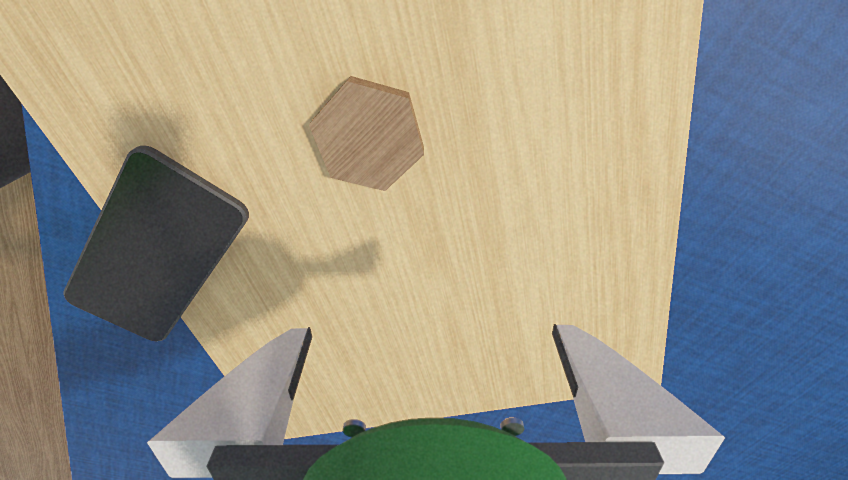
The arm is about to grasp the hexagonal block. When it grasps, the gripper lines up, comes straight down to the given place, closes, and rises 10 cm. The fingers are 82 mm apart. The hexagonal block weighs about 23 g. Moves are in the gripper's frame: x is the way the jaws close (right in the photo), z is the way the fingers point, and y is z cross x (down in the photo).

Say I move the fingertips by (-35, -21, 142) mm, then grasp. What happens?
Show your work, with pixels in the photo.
Open fingertips: (301, 132) and (439, 129)
Their height above the table: 3 mm
Way in: clear.
The fingers overlap it by 10 mm from their tips.
Width at the pads: 60 mm
Once gripped, the pads press on it about 15° from head-on.
Weight: about 23 g
Center of mass: (368, 136), 4 mm horizontally from the middle of where it's gripped
The pads can hold that.
Answer: It's held firmly, and lifts cleanly.
